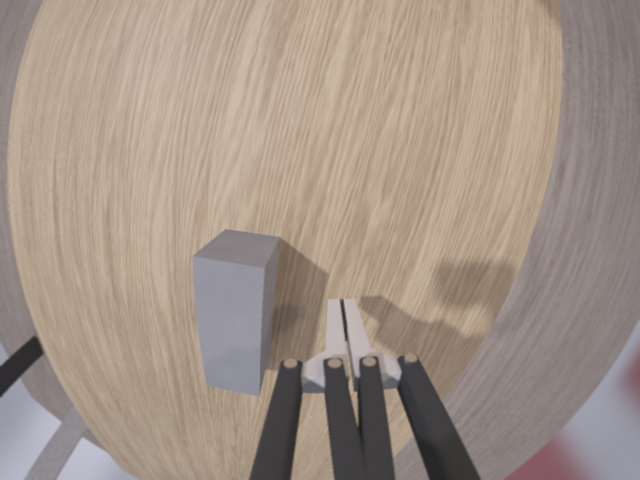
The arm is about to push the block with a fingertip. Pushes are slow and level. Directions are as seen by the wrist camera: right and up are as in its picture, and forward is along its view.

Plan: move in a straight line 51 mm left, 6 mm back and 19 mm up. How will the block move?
It slides, and turns counterclockwise by about 20° (seen from above).

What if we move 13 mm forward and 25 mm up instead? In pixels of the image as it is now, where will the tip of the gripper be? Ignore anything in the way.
(339, 257)

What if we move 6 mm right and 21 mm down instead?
(352, 344)

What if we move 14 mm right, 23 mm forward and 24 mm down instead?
(359, 334)

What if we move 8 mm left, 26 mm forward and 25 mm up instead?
(324, 255)

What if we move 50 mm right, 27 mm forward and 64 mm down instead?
(407, 380)

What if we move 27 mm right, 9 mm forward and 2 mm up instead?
(388, 298)
